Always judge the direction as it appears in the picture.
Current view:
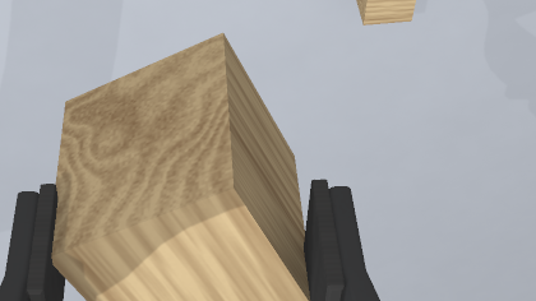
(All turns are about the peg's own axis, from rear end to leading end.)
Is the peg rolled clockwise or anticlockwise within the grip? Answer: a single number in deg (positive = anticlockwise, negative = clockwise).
+27
